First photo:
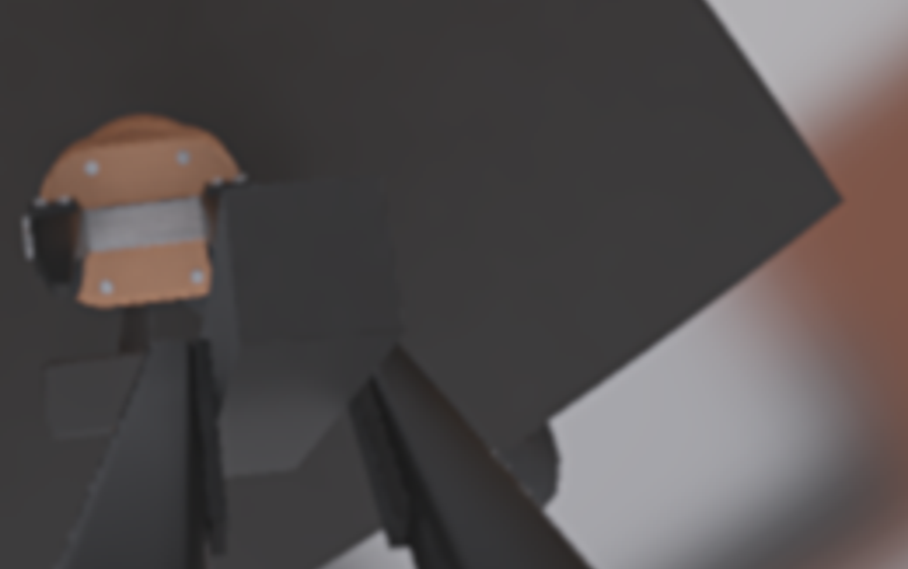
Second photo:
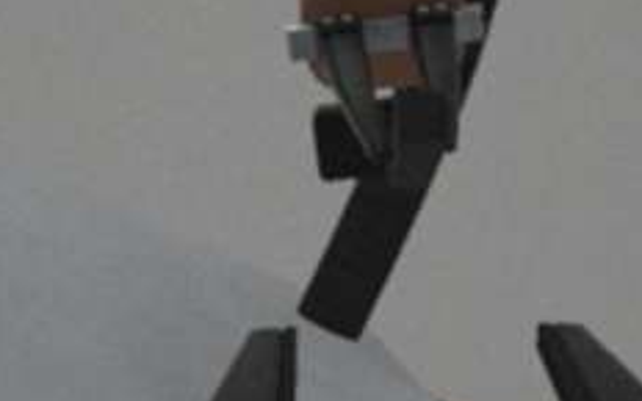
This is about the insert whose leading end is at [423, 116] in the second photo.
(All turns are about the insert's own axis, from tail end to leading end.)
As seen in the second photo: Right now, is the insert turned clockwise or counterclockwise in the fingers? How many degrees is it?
Clockwise, 4 degrees
